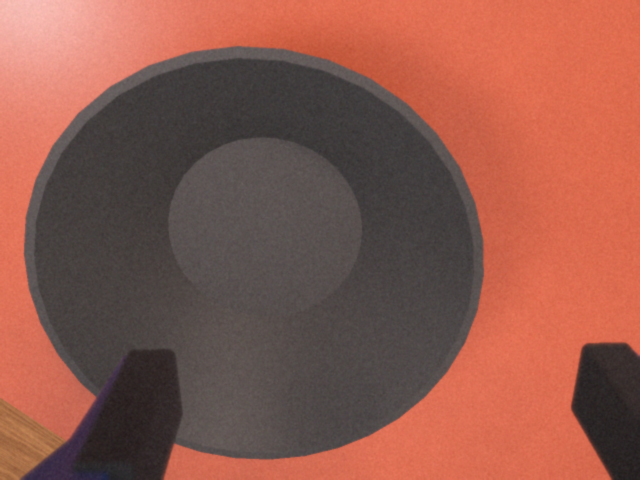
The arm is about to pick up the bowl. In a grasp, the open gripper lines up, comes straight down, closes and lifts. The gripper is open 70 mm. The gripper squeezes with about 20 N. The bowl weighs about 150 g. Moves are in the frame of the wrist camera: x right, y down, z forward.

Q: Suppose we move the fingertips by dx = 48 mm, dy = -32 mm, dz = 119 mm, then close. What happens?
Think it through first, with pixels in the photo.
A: Open fingertips: (383, 220) and (574, 217)
Their height above the table: 32 mm
Way in: clear.
The fingers overlap it by 18 mm from their tips.
Width at the pads: 19 mm
Once gripped, the pads press on it about 20° from head-on.
Weight: about 150 g
Center of mass: (262, 249), 73 mm horizontally from the middle of where it's gripped
That's more twist than the pads can resist.
Answer: It swings in the fingers, since they grip too far from its center of mass.

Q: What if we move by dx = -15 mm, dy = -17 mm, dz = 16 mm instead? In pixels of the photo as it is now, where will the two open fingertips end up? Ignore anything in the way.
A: (125, 281) and (469, 276)
